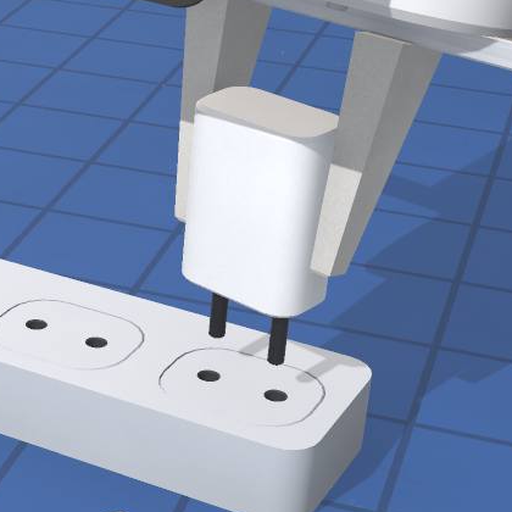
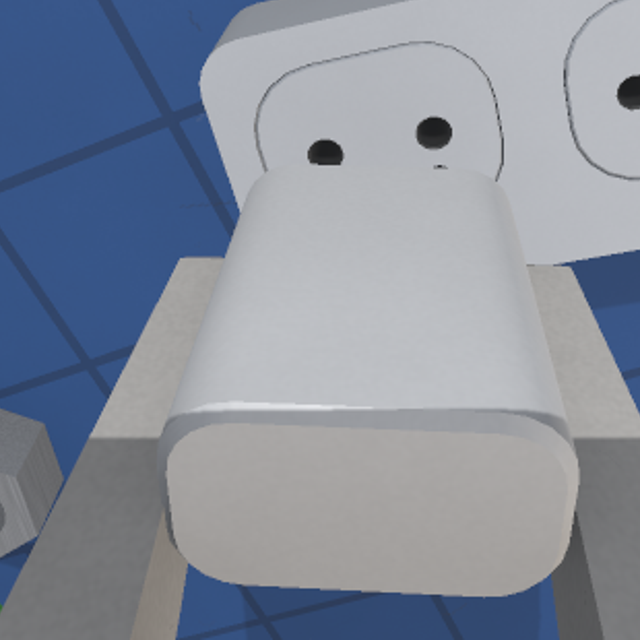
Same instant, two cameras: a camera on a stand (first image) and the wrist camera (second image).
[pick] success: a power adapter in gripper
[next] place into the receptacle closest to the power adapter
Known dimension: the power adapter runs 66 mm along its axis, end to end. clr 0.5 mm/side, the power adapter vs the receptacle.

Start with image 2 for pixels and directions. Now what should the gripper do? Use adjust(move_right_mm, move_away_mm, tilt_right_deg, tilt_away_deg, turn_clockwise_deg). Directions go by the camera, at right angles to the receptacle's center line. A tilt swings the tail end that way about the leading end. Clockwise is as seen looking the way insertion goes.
adjust(-0.2, -0.3, 1, 0, -14)
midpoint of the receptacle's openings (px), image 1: [241, 385]
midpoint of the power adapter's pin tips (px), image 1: [245, 348]
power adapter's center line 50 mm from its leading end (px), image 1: [264, 170]
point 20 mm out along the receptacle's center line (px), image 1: [248, 318]
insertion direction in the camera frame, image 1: [-0.02, 0.88, 0.47]
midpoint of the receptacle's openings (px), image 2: [379, 144]
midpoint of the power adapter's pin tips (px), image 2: [379, 174]
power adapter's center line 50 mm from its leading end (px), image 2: [369, 390]
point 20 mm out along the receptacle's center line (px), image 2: [378, 200]
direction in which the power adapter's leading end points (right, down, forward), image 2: [0.05, -0.41, 0.91]
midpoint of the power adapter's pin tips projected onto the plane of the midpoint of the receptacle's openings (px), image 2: [380, 146]
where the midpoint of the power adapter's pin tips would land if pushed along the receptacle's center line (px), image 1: [242, 385]
